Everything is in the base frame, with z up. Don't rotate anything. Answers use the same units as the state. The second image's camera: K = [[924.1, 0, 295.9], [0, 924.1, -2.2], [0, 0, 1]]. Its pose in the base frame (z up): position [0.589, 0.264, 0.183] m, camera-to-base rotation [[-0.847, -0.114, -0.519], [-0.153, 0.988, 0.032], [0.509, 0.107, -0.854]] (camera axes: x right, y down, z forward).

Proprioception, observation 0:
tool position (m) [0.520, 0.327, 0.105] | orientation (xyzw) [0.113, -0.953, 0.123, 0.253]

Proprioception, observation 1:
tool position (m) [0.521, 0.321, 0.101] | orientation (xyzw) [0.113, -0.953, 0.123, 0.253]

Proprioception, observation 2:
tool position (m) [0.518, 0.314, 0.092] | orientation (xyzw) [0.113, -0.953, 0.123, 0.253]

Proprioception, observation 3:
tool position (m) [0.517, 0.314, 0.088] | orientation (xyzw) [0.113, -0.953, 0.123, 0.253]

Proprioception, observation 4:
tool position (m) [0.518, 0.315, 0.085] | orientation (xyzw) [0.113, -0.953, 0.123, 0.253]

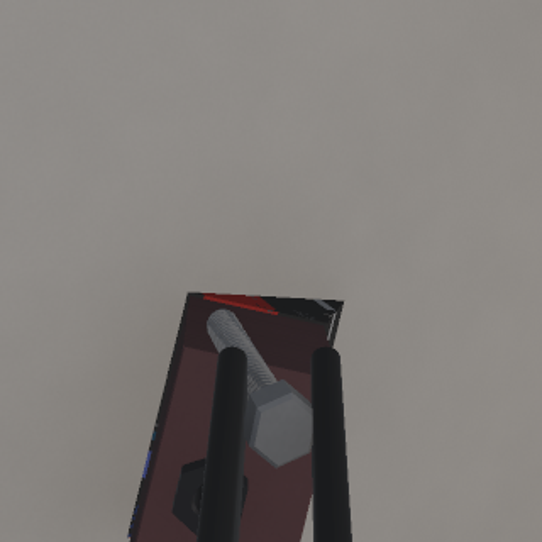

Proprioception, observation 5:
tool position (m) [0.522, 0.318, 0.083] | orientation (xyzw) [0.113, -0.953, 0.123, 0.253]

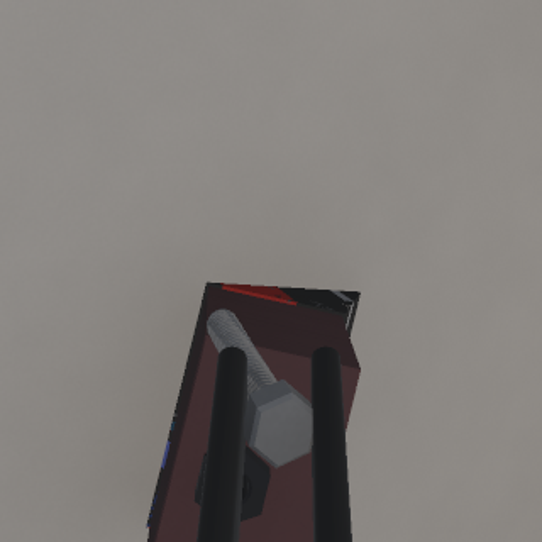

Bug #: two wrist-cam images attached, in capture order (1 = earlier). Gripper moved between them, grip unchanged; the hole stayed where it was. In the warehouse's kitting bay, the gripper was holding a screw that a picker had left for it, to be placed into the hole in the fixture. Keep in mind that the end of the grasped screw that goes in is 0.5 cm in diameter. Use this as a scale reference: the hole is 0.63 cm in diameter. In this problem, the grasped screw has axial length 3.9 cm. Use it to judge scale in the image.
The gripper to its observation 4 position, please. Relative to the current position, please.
[-0.004, -0.003, 0.002]
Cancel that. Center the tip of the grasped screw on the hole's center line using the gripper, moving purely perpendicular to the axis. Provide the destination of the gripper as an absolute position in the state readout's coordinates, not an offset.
[0.516, 0.359, 0.088]
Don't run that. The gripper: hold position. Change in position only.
[0.000, 0.000, 0.000]
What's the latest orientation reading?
[0.113, -0.953, 0.123, 0.253]
